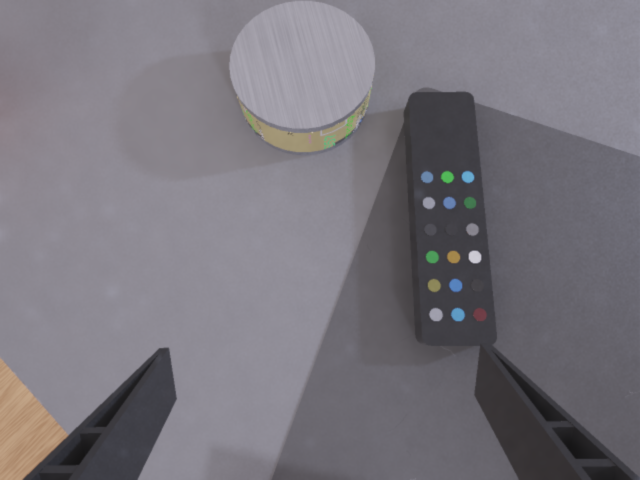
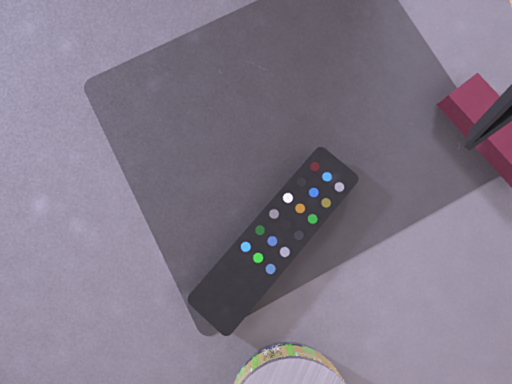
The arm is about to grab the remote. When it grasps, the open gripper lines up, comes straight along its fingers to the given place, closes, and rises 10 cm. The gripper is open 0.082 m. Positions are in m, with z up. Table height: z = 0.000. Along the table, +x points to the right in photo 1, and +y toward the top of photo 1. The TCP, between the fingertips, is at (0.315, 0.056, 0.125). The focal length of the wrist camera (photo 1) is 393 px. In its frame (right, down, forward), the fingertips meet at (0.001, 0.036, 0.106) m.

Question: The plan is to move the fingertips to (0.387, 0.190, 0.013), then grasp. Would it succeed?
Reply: Yes

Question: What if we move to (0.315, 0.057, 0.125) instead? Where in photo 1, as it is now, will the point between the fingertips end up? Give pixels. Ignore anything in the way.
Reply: (324, 367)

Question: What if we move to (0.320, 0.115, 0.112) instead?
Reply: (338, 179)

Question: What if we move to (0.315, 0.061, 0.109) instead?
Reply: (324, 349)

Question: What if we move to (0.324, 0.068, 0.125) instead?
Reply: (358, 325)
